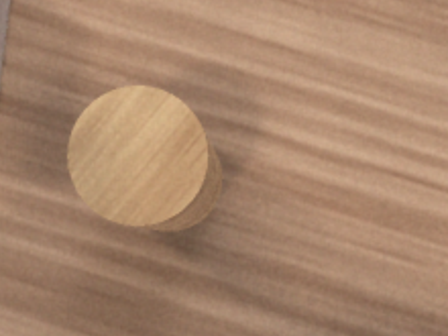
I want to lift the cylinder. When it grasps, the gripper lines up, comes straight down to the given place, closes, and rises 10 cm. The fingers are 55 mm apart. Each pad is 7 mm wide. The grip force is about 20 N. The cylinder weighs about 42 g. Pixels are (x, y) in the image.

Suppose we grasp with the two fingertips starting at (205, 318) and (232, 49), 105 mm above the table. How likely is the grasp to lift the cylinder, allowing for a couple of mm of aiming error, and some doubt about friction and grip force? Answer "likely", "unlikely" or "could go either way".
unlikely
